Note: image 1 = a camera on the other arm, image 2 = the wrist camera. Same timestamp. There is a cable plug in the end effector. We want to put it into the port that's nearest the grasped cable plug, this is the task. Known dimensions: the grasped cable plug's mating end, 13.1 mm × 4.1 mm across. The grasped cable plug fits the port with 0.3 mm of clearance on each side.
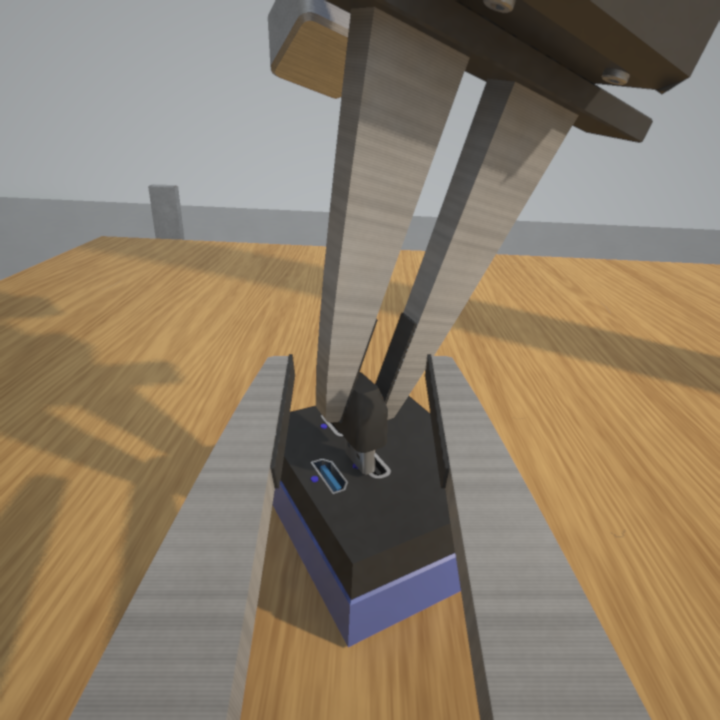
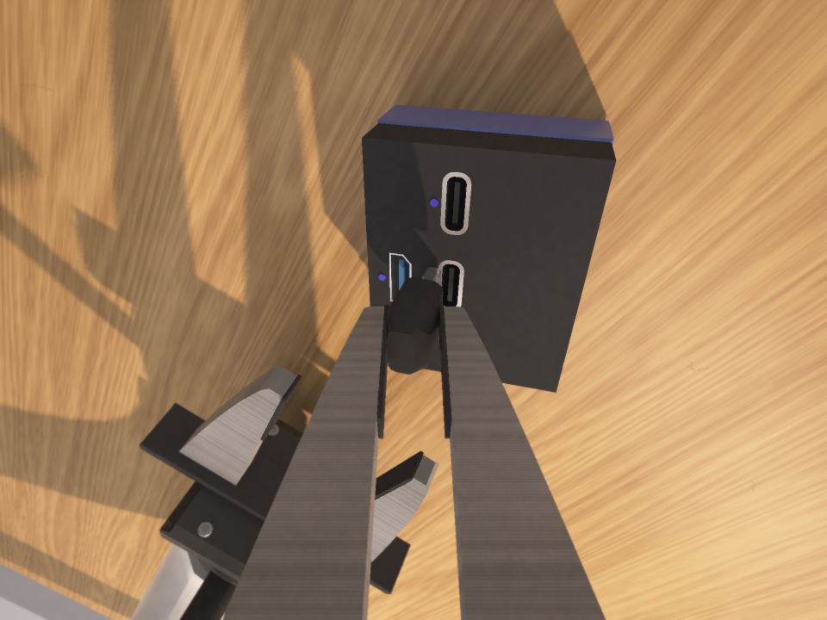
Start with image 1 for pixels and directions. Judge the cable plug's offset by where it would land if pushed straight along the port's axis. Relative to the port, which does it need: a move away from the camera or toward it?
away
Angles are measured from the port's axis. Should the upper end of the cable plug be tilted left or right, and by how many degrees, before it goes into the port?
Right, 2 degrees
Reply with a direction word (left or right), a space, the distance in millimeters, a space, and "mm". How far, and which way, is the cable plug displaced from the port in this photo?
left 3 mm
